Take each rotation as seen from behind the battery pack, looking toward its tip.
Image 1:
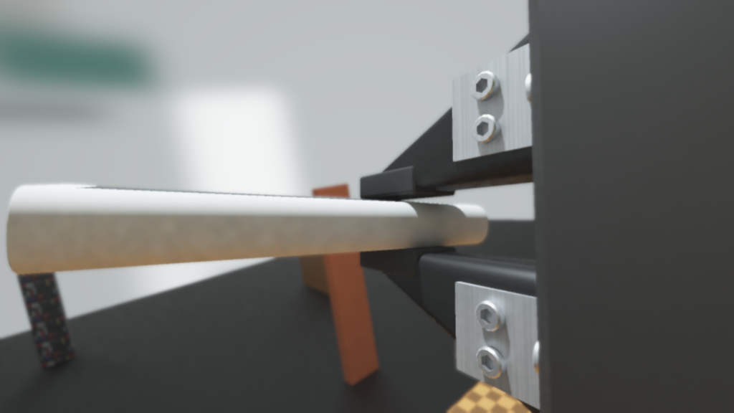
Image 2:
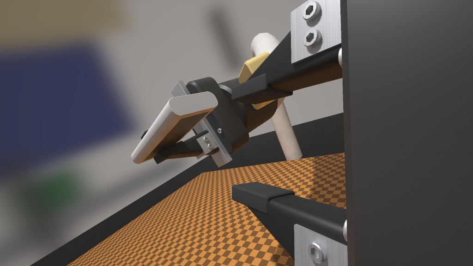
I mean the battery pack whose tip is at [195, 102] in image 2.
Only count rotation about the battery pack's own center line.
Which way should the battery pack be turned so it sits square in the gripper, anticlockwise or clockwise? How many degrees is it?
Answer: Clockwise, 6 deg
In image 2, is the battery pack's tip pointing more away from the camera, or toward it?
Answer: Toward
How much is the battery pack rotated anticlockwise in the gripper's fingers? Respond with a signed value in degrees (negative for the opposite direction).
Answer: 6
